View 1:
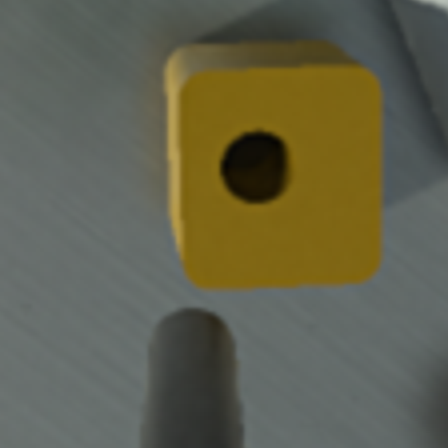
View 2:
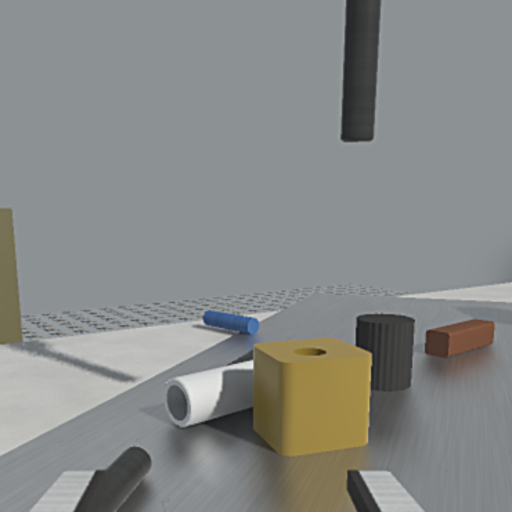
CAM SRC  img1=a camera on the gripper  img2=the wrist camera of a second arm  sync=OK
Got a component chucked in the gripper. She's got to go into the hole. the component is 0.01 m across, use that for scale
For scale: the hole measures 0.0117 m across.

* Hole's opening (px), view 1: (257, 167)
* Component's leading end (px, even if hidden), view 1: (192, 348)
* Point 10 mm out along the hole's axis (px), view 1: (264, 180)
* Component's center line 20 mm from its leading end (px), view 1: (192, 401)
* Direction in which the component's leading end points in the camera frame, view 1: [0.00, -0.18, 0.98]
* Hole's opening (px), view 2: (310, 351)
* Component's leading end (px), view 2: (357, 141)
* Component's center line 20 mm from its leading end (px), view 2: (360, 70)
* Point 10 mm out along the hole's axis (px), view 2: (310, 323)
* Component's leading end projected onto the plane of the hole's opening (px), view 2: (348, 360)
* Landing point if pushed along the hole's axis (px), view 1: (161, 214)
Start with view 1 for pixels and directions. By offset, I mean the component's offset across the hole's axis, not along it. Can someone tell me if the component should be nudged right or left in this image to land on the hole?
It should be nudged right.
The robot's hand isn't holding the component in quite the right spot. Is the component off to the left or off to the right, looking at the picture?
It's off to the left.
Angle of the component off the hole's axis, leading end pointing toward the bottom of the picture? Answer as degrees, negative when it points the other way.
2
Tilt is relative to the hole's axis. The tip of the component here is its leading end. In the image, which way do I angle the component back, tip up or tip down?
Tip up
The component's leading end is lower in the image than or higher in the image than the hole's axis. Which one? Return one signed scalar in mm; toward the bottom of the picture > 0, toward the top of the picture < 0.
7.2
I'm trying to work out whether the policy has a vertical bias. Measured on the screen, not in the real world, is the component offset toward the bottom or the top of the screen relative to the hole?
Bottom
